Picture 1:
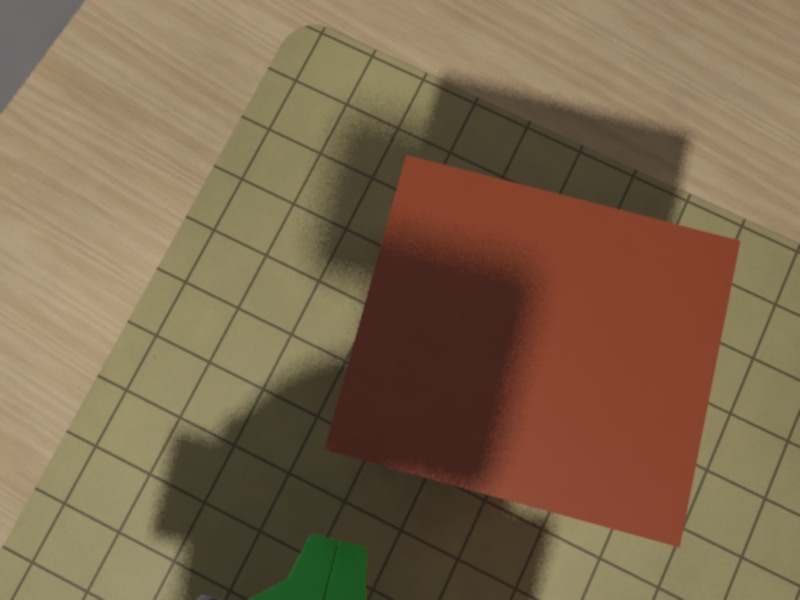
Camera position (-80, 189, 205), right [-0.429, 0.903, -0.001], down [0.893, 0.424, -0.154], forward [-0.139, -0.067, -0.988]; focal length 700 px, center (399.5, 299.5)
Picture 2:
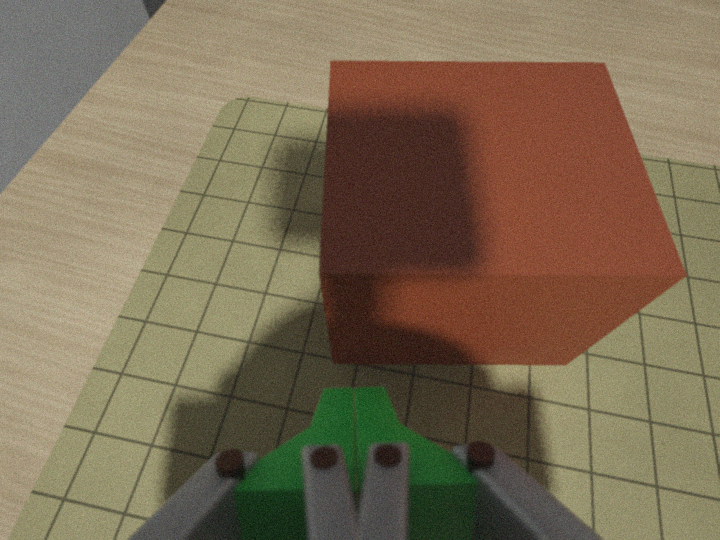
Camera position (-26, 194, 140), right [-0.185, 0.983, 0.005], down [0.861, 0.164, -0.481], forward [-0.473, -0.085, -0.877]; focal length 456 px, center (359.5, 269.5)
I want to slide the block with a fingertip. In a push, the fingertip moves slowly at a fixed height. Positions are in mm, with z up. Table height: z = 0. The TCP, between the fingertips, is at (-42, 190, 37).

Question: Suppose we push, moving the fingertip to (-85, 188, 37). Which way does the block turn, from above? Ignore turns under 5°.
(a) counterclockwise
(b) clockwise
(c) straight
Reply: b

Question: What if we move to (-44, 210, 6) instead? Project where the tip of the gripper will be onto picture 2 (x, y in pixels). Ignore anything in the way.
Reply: (428, 457)

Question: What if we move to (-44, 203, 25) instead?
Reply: (411, 439)

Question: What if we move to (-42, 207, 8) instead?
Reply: (418, 462)

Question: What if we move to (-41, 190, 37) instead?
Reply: (354, 436)
